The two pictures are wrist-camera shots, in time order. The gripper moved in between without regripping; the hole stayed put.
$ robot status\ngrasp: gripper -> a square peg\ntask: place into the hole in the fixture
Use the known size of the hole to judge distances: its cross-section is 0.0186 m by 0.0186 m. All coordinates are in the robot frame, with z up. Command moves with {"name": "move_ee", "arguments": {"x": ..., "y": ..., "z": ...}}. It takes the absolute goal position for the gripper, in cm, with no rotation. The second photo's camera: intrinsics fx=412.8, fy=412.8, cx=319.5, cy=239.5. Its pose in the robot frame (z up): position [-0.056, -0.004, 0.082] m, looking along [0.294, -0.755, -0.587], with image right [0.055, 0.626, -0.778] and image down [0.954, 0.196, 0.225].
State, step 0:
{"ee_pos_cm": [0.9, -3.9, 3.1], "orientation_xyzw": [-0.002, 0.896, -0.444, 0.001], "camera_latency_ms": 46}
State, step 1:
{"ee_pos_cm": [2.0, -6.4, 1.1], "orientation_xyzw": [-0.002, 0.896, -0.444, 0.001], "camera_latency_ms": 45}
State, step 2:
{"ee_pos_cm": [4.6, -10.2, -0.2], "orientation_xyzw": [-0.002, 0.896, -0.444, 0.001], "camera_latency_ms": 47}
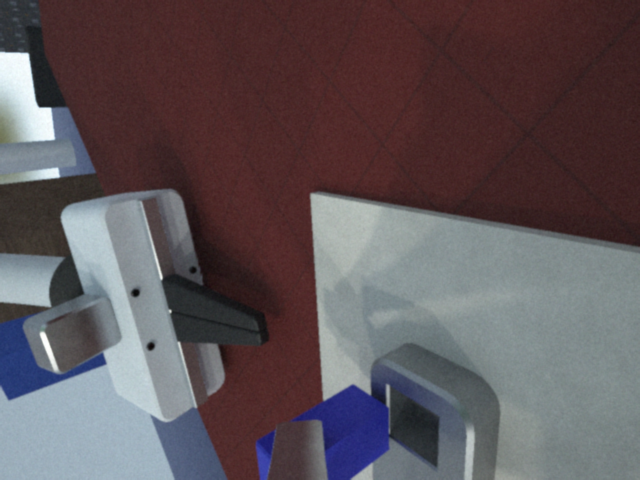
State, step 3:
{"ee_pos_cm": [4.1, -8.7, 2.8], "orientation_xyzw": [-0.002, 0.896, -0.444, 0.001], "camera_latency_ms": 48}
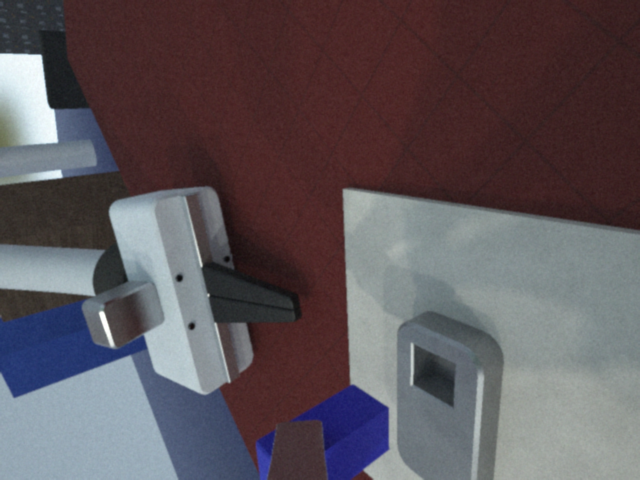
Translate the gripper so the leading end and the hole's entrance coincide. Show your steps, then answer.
Now at [4.1, -8.7, 2.8]
Move by [0.0, 0.0, -3.2]
x: 4.1 + 0.0 = 4.1
y: -8.7 + 0.0 = -8.7
z: 2.8 - 3.2 = -0.4
=> {"name": "move_ee", "arguments": {"x": 4.1, "y": -8.7, "z": -0.4}}
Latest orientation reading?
[-0.002, 0.896, -0.444, 0.001]
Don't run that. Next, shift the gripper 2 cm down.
{"name": "move_ee", "arguments": {"x": 4.1, "y": -8.7, "z": 0.8}}
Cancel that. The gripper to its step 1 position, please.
{"name": "move_ee", "arguments": {"x": 2.0, "y": -6.4, "z": 1.1}}
